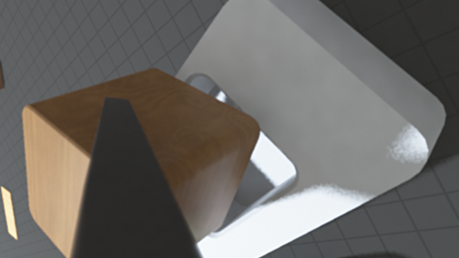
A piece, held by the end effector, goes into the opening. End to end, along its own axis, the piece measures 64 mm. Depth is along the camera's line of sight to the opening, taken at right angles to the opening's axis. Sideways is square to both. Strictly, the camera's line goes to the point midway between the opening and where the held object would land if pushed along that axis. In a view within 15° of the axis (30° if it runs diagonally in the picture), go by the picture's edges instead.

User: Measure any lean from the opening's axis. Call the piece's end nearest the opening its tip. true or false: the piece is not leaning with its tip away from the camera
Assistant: true
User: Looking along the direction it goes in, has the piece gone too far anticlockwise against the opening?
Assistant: Yes
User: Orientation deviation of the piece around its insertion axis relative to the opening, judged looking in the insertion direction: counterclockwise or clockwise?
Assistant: counterclockwise
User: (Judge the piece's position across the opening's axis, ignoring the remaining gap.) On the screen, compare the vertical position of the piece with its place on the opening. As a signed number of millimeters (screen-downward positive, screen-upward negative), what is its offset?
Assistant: -10 mm
